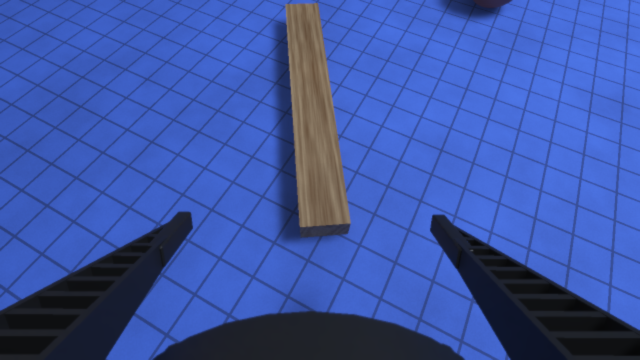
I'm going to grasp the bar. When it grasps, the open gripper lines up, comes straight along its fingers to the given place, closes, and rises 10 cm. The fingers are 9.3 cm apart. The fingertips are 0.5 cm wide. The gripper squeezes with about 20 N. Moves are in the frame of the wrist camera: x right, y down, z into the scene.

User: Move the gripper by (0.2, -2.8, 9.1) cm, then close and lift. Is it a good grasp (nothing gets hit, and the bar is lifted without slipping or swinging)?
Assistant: Yes.
